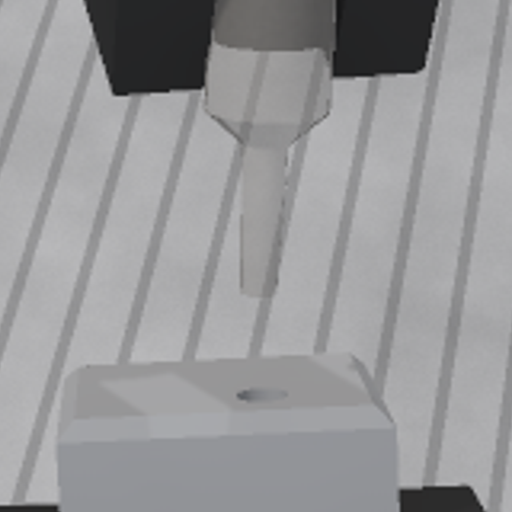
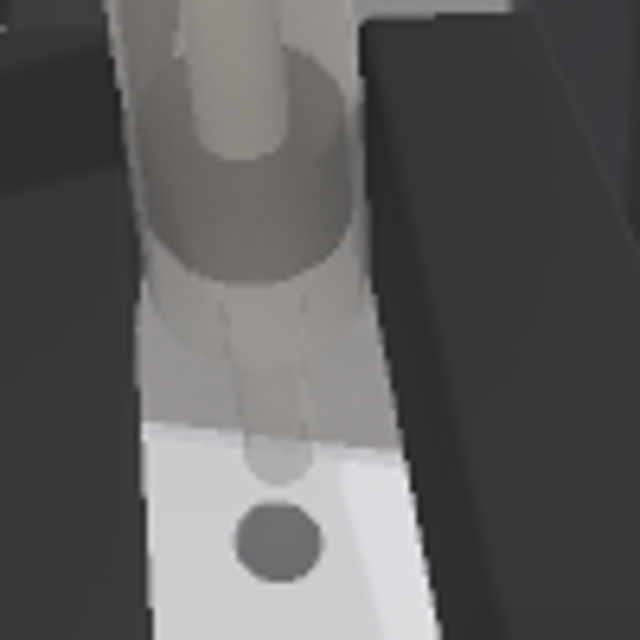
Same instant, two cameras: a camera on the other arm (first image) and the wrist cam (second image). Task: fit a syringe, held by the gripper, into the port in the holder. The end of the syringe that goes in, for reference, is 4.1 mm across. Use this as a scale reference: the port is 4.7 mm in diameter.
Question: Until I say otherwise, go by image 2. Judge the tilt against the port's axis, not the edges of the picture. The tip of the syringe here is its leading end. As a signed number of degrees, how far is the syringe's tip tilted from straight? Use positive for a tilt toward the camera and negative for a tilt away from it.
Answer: +6°

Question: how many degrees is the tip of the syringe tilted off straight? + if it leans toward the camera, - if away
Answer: +6°

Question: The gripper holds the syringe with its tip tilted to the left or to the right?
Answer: The tip is tilted to the right.

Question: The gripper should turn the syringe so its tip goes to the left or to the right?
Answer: So the tip goes to the left.
